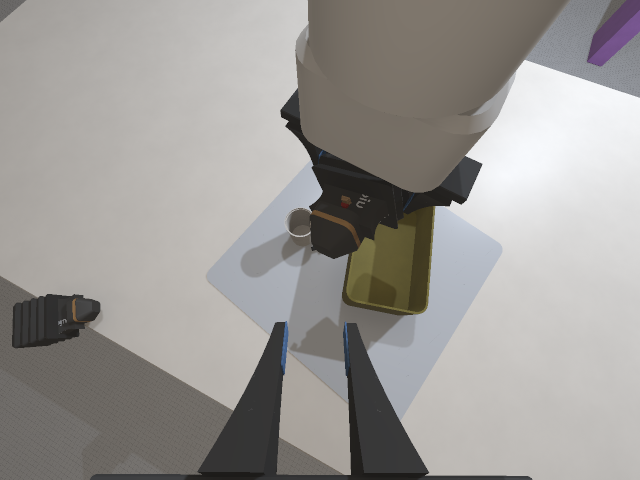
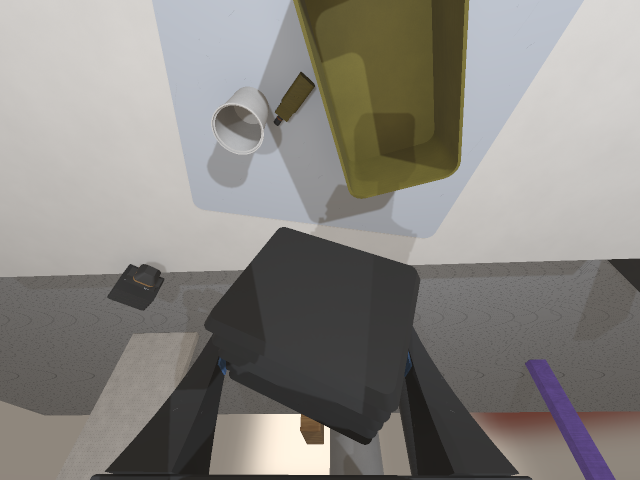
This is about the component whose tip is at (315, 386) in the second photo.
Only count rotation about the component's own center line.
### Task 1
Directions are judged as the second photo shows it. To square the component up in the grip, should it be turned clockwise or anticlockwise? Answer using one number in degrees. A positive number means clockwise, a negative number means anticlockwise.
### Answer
-22
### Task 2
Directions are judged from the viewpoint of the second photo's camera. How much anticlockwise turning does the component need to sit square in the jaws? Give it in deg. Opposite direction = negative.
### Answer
+22
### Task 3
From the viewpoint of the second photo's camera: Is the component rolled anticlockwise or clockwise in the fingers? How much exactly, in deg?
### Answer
clockwise, 22°
